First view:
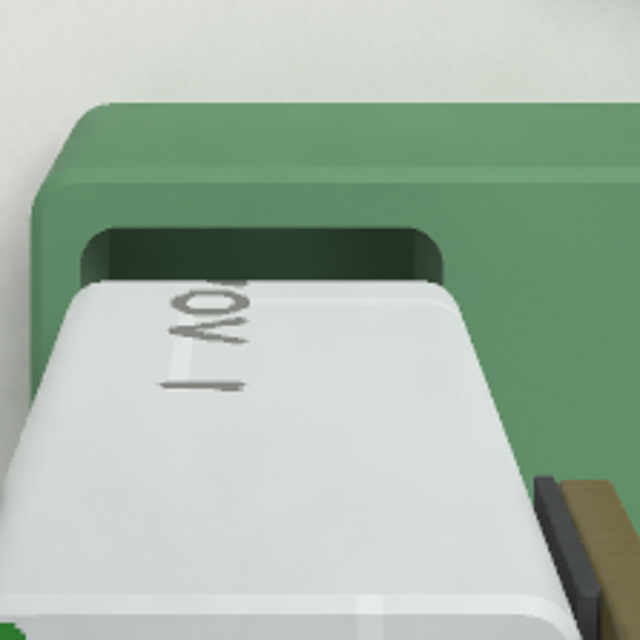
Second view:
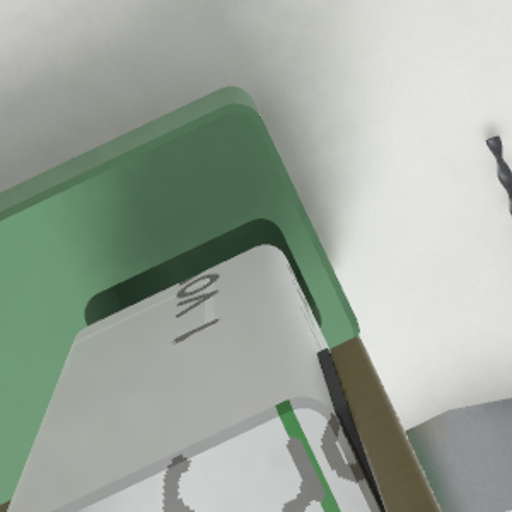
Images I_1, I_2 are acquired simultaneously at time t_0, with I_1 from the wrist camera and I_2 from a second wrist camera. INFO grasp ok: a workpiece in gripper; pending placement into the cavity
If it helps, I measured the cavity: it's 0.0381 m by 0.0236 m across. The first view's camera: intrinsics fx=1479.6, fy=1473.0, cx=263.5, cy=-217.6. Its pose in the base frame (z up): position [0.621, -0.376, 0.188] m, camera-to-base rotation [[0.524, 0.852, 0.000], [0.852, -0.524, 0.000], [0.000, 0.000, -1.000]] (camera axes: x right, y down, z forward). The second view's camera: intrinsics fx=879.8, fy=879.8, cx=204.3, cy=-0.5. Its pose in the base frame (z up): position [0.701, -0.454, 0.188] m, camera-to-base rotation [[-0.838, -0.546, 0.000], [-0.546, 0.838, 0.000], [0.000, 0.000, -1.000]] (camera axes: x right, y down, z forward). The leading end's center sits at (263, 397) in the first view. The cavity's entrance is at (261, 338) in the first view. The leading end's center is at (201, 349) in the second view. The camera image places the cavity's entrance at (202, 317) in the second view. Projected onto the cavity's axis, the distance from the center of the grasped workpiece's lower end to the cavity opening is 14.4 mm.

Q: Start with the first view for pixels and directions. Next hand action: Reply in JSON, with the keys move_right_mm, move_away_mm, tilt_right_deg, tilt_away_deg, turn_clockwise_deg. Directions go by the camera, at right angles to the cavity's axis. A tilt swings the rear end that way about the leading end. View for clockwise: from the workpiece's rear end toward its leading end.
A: {"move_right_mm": -0.2, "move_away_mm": -0.1, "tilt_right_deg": 0, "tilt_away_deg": 0, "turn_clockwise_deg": 0}
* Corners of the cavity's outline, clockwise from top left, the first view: (79, 226), (443, 226), (443, 451), (79, 451)
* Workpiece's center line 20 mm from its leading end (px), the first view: (263, 500)
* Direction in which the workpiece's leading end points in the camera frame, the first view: [0.00, 0.00, 1.00]
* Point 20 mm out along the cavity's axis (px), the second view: (202, 364)
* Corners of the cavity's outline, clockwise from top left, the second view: (76, 303), (271, 210), (329, 331), (133, 424)
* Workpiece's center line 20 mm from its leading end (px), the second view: (200, 407)
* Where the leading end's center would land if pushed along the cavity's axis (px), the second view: (201, 317)
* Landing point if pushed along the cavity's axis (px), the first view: (263, 340)
